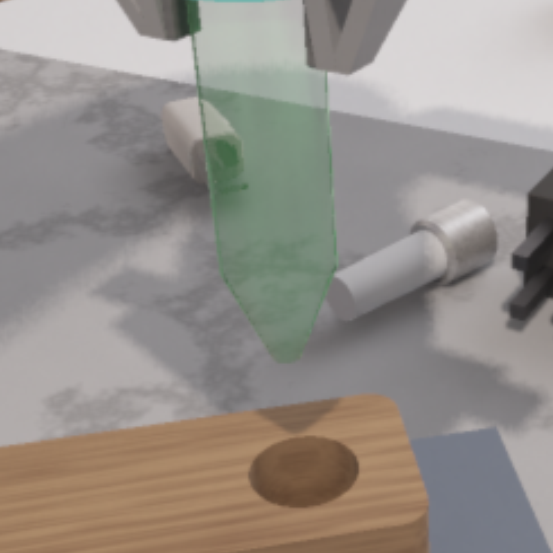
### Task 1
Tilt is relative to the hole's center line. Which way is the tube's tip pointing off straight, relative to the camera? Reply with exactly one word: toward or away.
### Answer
toward
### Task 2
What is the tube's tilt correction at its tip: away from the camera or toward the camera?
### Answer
The tip needs 3° away from the camera.
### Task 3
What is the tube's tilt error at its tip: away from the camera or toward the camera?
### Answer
The tip is off by 3° toward the camera.
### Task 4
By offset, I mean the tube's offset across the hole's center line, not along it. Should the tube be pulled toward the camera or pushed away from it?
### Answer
pushed
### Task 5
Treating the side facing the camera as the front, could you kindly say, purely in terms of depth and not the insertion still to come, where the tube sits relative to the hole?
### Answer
In front of it
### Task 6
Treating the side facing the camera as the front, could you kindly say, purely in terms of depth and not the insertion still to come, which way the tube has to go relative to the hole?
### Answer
Toward the back
